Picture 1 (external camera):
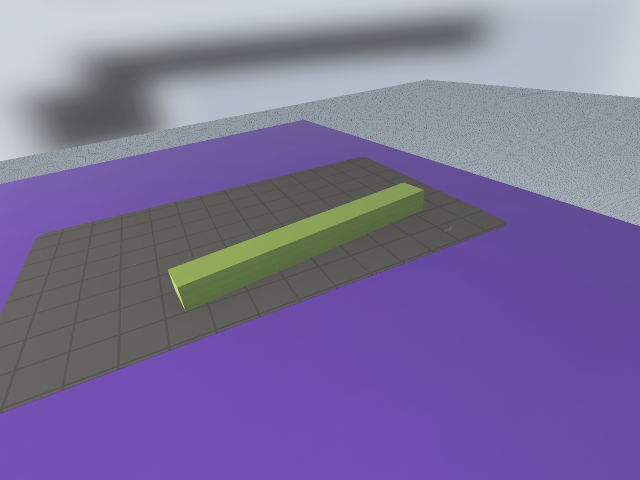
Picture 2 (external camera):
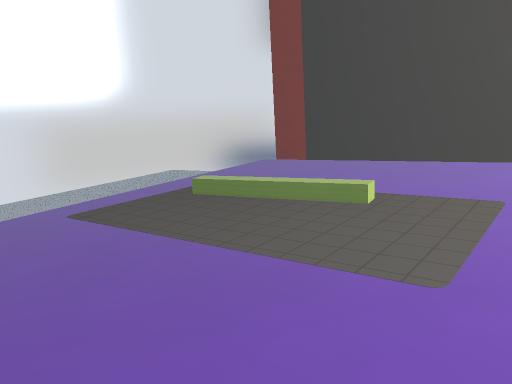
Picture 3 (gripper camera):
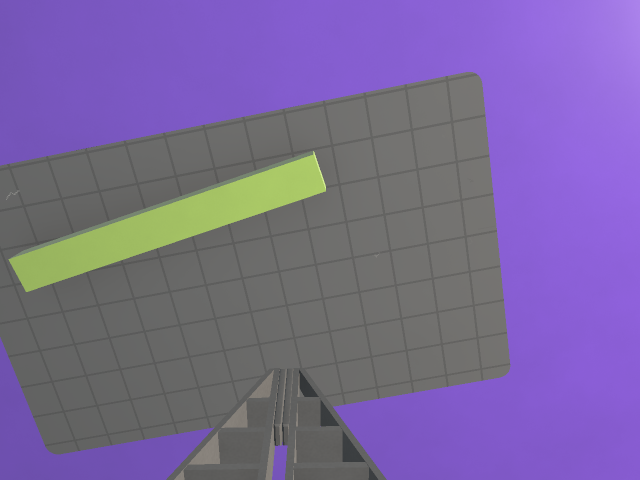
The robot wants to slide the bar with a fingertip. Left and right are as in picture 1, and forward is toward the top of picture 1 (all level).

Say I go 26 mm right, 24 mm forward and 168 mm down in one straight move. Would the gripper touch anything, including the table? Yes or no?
No
